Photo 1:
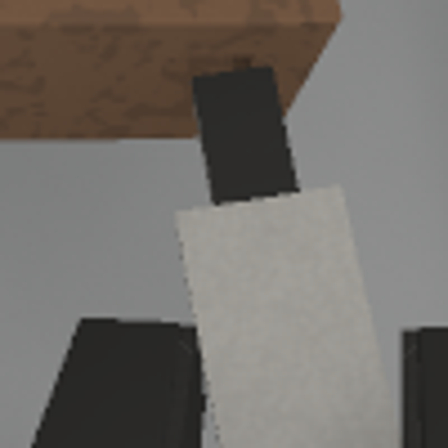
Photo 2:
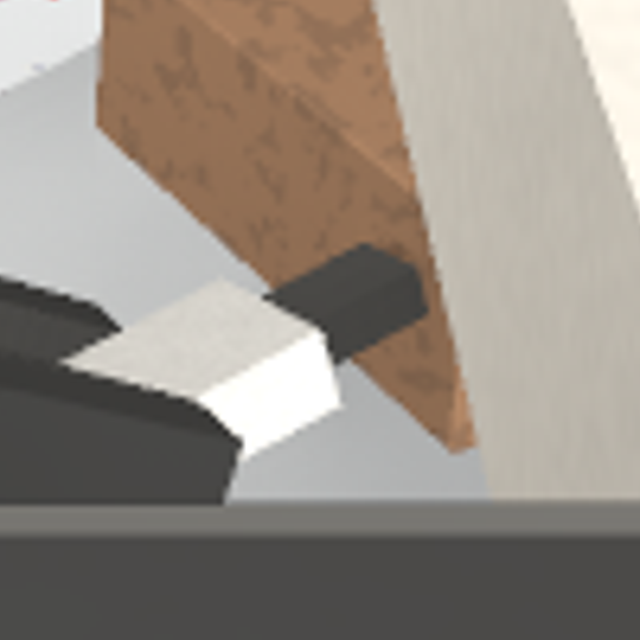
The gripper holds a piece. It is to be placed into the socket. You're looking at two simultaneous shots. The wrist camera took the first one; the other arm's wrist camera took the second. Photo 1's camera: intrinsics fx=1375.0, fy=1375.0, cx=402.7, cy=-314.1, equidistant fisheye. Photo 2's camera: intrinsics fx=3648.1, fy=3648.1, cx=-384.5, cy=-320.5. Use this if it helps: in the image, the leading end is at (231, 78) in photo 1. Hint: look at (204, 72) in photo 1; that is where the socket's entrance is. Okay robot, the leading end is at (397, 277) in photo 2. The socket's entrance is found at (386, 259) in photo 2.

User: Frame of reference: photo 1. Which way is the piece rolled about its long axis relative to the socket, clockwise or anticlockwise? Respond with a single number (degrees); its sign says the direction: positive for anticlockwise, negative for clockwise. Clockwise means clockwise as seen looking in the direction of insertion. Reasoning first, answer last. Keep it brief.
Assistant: Across its leading end, its midline runs from (190, 84) to (271, 72)
Matched to the socket, that would run from (192, 80) to (269, 75)
So it's rolled about 16° anticlockwise
=> 16
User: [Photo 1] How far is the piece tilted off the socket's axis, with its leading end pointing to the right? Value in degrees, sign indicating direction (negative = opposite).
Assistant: 2
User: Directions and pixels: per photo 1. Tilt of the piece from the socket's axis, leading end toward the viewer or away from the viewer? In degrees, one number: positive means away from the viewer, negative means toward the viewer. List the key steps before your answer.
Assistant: If it were straight, the piece would be seen about 62° from end-on
It's seen about 72° from end-on
Its tail end leans 72 - 62 = 10° away from the viewer, so its leading end points toward the viewer
=> -10
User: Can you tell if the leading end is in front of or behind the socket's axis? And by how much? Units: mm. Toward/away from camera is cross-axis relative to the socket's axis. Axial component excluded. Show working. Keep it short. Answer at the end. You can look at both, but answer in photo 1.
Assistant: Photo 1: leading end at (231, 78), socket at (204, 72)
Photo 2: leading end at (397, 277), socket at (386, 259)
Let g be the gap along the axis, d the offset away from photo 1's camera, and s the offset to the right in photo 1
s ≈ 2.2 mm
In photo 1 it looks 0.9 mm out along the axis: 0.88 g + 0.48 d - 0.01 s = 0.9
In photo 2 it looks 1.6 mm across the axis (down is positive): 0.92 d + 0.38 s = 1.6
Solving: g = 0.6 mm, d = 0.8 mm
=> Behind, 0.8 mm
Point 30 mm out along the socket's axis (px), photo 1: (280, 409)
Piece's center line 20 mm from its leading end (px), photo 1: (277, 307)
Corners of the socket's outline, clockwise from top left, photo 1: (165, 57), (255, 55), (240, 86), (152, 88)
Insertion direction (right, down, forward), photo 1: [-0.26, -0.69, 0.67]
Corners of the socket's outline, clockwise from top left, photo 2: (359, 206), (420, 258), (413, 312), (353, 260)
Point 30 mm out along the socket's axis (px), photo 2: (65, 362)
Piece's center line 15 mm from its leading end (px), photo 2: (244, 359)
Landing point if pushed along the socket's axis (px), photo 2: (404, 275)
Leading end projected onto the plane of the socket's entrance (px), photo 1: (230, 71)
